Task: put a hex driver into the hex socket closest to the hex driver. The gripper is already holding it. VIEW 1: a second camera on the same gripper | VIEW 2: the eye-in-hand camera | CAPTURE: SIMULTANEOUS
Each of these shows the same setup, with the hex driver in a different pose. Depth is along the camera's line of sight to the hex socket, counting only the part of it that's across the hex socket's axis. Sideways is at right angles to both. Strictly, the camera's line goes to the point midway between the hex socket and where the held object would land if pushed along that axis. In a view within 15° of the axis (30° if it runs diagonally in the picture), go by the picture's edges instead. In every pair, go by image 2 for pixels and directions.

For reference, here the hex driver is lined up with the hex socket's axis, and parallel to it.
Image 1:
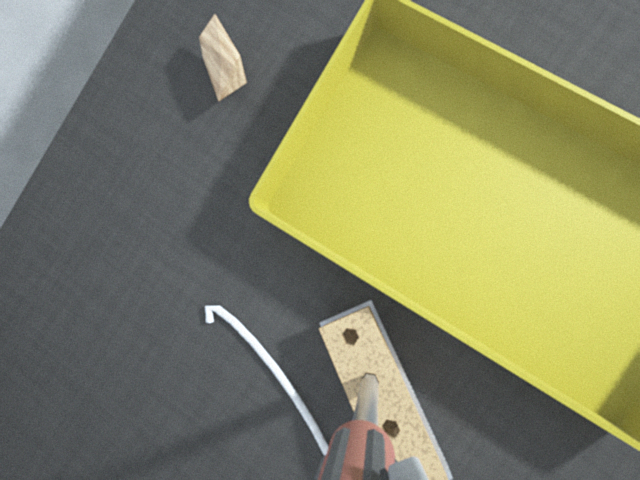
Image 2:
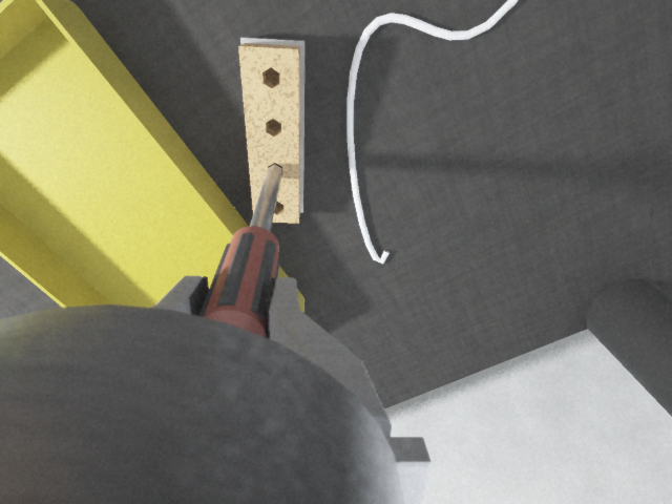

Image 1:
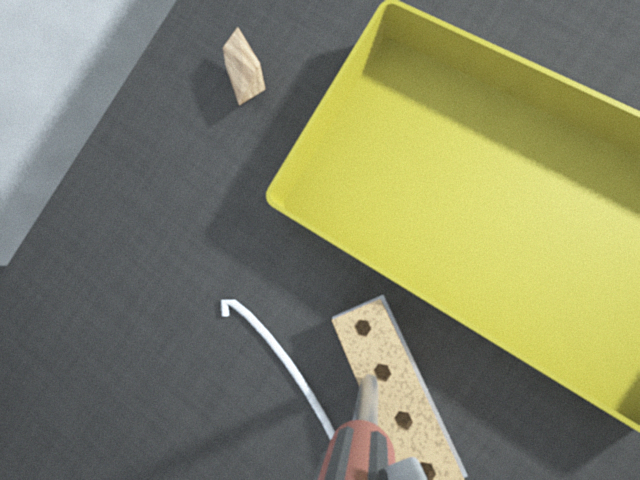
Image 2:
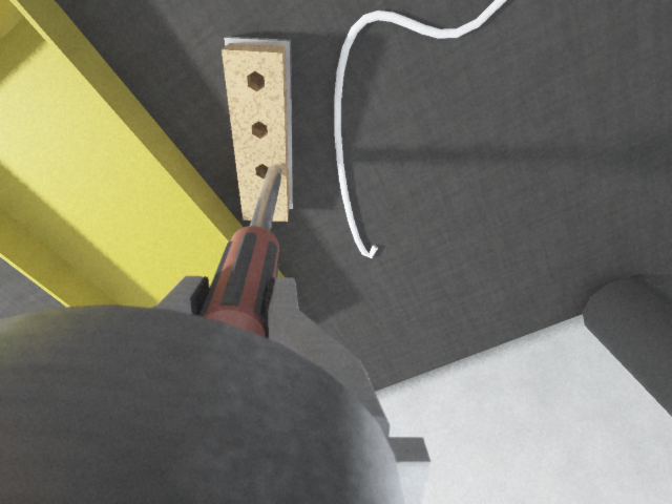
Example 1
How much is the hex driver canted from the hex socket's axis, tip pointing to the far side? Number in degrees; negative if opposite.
4

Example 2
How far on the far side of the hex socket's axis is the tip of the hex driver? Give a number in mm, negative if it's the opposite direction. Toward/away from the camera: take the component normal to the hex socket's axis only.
-3.8

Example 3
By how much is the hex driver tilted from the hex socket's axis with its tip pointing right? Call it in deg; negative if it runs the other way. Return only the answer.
1
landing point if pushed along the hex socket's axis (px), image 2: (275, 169)

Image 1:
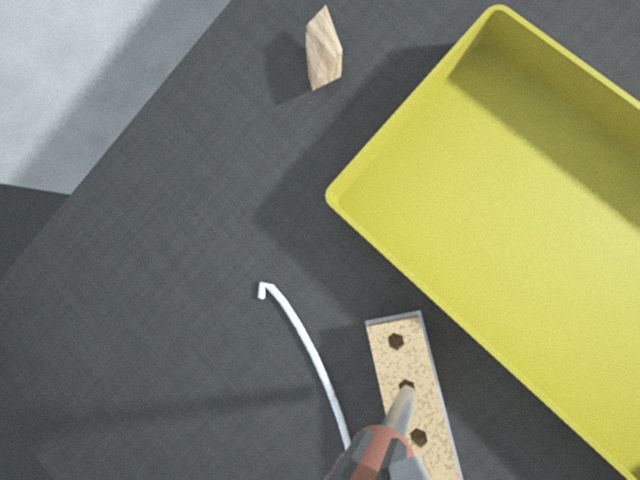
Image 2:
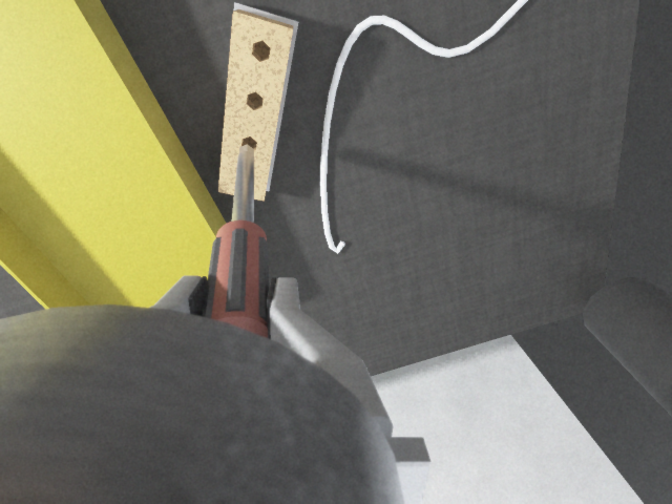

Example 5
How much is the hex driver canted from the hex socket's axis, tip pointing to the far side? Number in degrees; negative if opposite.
-2

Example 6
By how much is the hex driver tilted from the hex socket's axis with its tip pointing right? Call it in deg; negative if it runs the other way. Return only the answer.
-6
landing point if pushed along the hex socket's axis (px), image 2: (248, 144)
